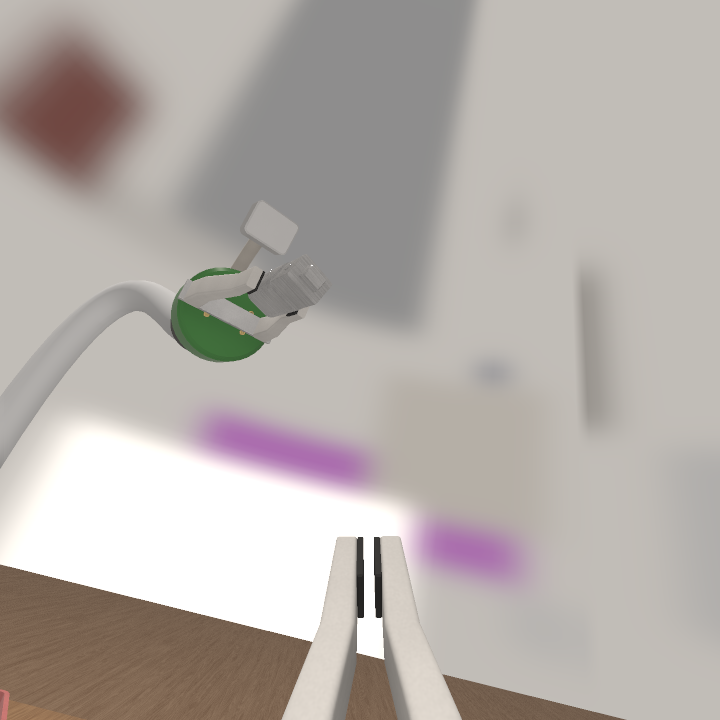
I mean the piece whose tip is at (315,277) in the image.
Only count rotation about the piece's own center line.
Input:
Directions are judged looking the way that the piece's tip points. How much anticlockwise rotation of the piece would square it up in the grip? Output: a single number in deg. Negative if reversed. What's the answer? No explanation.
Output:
-17.2
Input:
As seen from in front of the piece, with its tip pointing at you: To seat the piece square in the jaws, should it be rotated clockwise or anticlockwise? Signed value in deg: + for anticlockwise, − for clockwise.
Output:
17.2
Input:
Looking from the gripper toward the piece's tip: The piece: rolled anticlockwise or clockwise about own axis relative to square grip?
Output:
anticlockwise
